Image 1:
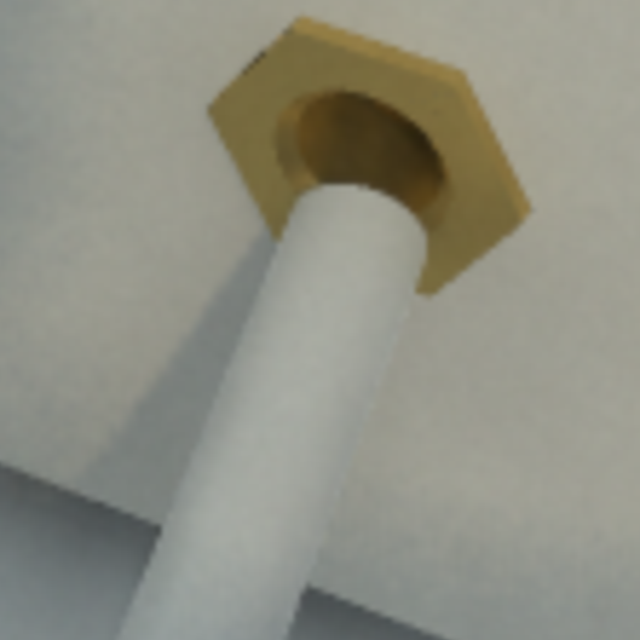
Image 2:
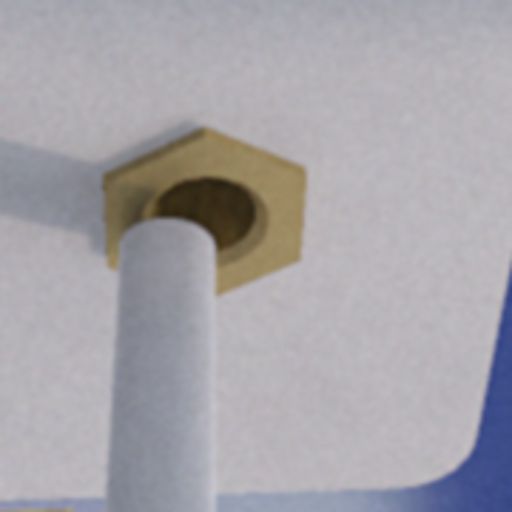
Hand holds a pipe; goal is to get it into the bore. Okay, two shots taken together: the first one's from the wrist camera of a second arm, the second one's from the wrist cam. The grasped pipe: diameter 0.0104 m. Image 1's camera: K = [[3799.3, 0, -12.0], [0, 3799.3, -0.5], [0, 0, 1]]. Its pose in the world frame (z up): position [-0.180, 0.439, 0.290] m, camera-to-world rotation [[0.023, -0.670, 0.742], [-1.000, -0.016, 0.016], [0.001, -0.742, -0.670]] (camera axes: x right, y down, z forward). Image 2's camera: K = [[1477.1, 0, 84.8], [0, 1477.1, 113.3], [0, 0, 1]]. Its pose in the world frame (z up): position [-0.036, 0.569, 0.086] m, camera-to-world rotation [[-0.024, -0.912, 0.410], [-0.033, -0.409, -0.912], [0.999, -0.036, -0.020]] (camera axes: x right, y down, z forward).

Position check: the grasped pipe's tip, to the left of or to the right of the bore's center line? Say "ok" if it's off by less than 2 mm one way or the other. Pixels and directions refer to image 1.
Right
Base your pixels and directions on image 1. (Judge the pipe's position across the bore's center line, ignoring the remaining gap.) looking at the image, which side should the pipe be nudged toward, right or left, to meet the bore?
left
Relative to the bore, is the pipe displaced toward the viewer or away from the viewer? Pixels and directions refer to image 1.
Away from the viewer
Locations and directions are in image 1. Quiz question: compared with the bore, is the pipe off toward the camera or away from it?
Away from it
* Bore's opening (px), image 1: (362, 166)
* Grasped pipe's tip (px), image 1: (359, 233)
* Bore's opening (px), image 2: (204, 223)
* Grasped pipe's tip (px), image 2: (167, 248)
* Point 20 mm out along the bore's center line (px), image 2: (218, 363)
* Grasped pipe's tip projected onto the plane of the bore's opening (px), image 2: (165, 232)
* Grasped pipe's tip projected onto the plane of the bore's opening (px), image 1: (373, 212)
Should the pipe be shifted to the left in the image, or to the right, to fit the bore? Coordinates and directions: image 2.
It should be shifted to the right.
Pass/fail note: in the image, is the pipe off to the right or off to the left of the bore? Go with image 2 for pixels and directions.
Off to the left
